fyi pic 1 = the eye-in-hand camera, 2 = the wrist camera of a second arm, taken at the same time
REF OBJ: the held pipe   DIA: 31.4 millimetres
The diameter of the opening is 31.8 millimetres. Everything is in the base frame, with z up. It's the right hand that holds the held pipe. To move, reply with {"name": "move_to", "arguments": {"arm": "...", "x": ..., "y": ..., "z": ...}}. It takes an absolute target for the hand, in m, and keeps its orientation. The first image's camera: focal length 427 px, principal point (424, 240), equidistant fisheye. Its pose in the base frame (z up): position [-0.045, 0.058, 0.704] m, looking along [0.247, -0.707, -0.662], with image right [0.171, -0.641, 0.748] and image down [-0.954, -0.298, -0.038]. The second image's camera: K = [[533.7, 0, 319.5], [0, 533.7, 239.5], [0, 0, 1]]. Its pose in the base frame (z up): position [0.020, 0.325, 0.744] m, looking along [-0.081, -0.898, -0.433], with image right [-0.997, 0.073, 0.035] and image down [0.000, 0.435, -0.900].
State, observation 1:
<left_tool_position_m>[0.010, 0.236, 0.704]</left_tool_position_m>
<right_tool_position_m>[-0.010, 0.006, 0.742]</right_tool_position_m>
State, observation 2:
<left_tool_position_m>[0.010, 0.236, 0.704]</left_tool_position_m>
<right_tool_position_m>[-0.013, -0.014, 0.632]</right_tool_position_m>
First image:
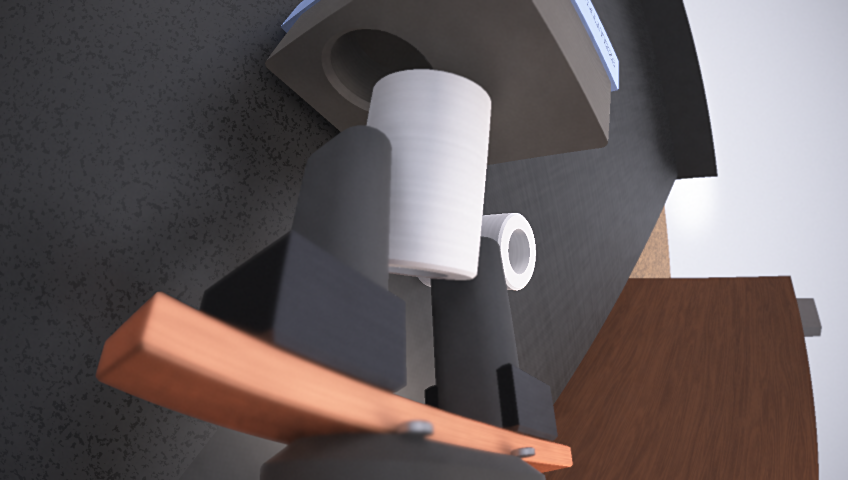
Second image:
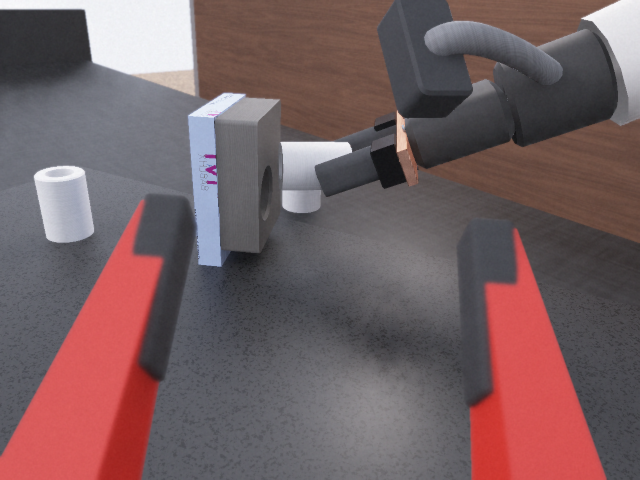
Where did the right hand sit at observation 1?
[-0.010, 0.006, 0.742]
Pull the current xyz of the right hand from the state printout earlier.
[-0.013, -0.014, 0.632]
